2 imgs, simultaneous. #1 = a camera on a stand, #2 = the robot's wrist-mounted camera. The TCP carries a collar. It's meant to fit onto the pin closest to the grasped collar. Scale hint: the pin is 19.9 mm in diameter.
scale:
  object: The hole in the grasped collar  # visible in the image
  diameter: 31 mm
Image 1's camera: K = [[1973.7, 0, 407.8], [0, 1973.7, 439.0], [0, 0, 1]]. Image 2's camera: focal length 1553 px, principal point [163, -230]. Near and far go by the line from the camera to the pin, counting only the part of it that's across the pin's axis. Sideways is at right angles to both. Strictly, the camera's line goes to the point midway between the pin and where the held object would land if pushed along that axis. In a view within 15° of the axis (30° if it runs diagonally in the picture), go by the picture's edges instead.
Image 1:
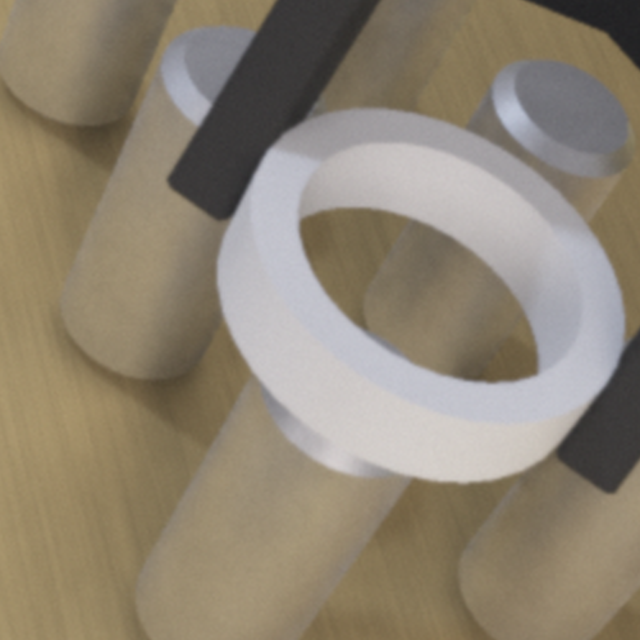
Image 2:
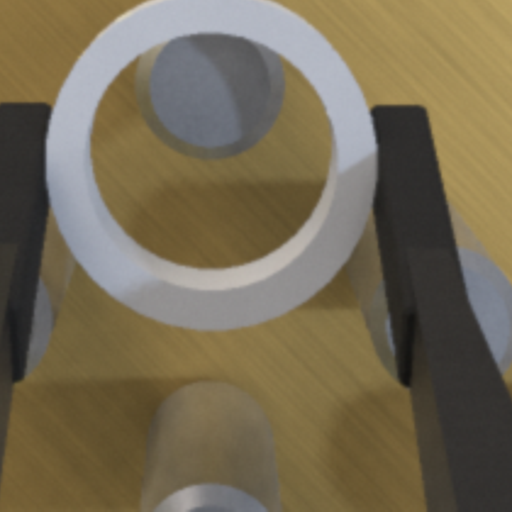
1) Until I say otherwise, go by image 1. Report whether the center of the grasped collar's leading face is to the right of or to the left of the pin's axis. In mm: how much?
right, 0.4 mm
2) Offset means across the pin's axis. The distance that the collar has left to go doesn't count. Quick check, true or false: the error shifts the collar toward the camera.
False
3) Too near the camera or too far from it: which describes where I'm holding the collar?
Too far from it.
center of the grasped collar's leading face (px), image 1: [403, 320]
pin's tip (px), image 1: [358, 386]
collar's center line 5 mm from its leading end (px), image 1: [423, 290]
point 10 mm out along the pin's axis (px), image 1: [396, 325]
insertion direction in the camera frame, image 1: [-0.40, 0.58, 0.71]
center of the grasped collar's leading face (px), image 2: [210, 146]
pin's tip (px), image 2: [209, 85]
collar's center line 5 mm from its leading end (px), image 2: [210, 153]
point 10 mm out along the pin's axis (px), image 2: [210, 96]
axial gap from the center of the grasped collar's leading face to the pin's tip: 4.4 mm
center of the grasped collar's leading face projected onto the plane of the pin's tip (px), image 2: [210, 140]
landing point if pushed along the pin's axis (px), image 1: [387, 347]
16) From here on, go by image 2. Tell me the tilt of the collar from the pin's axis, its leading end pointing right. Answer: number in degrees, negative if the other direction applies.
0
